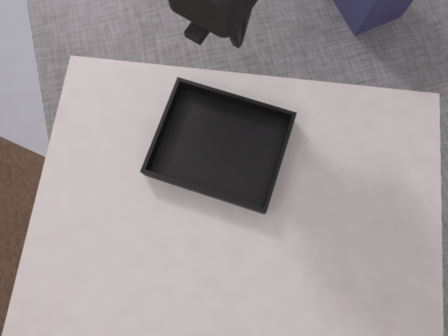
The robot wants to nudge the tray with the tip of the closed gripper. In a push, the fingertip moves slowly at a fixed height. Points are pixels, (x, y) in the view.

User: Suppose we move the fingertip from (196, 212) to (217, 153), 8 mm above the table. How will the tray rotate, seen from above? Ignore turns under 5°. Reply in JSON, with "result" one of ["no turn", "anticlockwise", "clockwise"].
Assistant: {"result": "no turn"}
